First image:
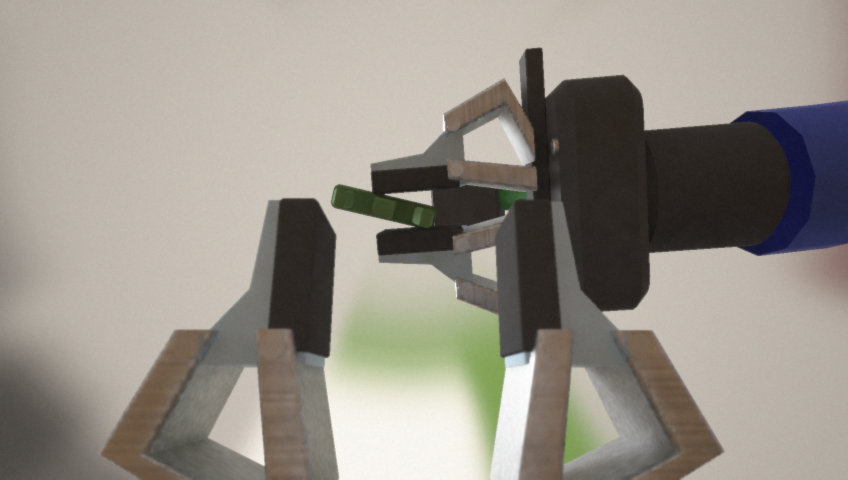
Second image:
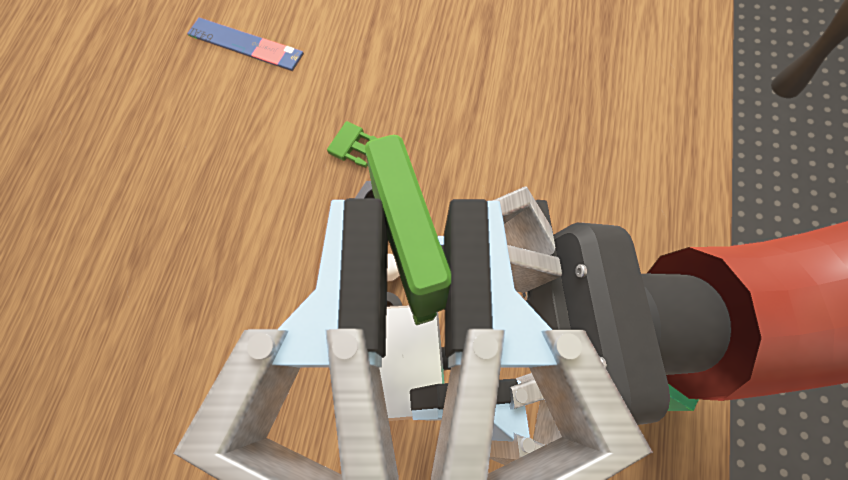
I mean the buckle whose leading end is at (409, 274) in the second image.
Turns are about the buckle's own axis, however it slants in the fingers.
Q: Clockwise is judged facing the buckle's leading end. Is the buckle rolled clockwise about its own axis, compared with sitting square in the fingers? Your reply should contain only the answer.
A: Yes

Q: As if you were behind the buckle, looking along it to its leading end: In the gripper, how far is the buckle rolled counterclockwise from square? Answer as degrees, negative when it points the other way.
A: 18

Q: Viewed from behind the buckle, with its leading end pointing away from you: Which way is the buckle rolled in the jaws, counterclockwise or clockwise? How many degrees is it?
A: Counterclockwise, 18°
